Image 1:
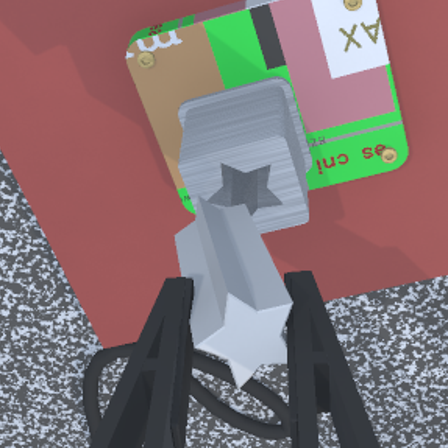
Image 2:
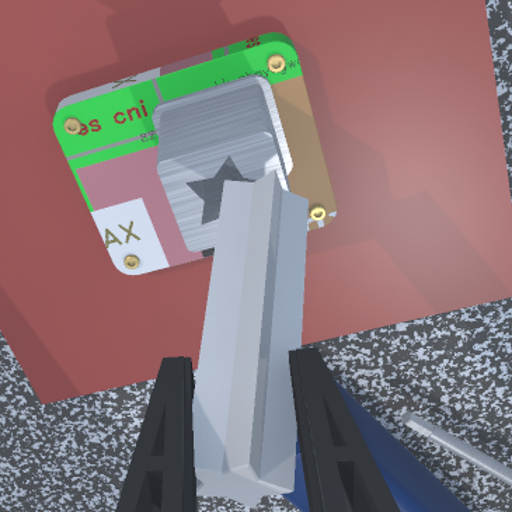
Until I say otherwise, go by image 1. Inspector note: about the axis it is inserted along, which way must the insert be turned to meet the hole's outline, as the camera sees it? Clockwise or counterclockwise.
counterclockwise
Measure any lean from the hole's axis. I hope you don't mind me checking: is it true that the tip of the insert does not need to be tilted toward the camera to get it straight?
No
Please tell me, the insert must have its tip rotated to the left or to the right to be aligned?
To the right.
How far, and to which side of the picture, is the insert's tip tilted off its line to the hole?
7° to the left
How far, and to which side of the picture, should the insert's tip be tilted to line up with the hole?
7° to the right
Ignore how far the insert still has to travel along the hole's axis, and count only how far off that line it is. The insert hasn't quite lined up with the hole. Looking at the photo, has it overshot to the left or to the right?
It has overshot to the left.
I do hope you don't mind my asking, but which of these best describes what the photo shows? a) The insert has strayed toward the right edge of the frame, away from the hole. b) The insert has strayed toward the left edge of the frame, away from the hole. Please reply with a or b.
b
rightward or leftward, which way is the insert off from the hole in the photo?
leftward
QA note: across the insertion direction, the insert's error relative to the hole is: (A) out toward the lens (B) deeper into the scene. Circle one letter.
B
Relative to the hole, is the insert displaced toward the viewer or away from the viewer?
Away from the viewer
